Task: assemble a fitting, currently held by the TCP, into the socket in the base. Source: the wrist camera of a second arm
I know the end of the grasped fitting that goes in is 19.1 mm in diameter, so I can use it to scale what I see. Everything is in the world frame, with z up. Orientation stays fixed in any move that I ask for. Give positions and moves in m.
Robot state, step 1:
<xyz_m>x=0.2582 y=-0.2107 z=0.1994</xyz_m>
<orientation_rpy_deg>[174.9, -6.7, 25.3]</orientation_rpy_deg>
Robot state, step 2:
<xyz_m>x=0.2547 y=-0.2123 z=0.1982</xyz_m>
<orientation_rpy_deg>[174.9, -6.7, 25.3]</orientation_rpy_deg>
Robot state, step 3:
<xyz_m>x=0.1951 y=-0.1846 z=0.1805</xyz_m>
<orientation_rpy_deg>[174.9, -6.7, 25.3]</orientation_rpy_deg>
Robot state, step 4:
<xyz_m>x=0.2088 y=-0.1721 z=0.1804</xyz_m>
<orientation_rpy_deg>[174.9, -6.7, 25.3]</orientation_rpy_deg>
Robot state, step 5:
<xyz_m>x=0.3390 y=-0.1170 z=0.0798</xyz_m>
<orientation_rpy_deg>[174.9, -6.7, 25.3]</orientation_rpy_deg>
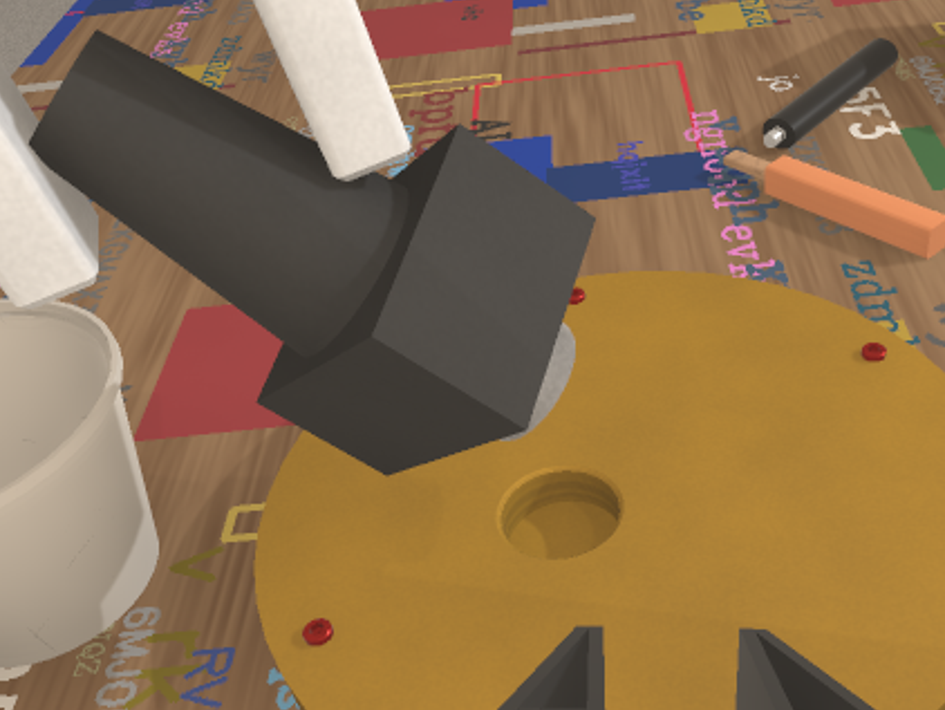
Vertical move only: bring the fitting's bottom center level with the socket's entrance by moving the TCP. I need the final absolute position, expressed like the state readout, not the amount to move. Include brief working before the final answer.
Now at x=0.3390 y=-0.1170 z=0.0798
Move by x=0.0000 y=0.0000 z=-0.0338
x: 0.3390 + 0.0000 = 0.3390
y: -0.1170 + 0.0000 = -0.1170
z: 0.0798 - 0.0338 = 0.0460
Final answer: x=0.3390 y=-0.1170 z=0.0460

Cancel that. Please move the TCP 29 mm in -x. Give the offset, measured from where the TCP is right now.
x=-0.0290 y=0.0000 z=0.0000

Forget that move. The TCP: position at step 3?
x=0.1951 y=-0.1846 z=0.1805
